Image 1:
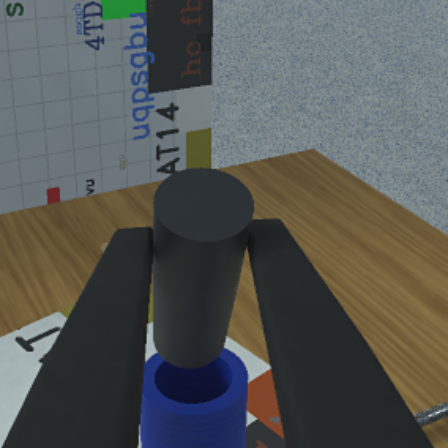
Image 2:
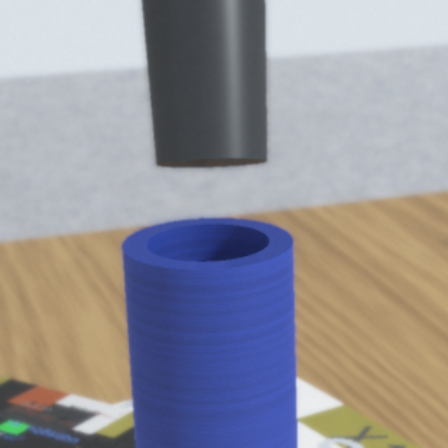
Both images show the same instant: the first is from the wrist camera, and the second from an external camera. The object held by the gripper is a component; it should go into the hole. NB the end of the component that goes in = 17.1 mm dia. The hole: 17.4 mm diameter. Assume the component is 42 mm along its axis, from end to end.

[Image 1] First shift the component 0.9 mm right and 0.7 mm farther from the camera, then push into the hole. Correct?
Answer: No. Tilt the component's upper end 4° left and 19° farther from the camera, pivoting on its lower end. Then make that move, and push it straight in.
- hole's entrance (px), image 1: [193, 376]
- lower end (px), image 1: [189, 336]
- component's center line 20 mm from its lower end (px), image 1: [195, 278]
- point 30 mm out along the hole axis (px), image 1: [193, 260]
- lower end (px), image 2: [212, 163]
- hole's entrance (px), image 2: [208, 242]
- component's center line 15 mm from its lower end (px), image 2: [206, 55]
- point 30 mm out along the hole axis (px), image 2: [198, 29]
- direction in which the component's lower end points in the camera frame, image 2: [0.05, 1.00, 0.05]
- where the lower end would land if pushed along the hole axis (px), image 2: [215, 240]
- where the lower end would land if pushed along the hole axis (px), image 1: [189, 378]
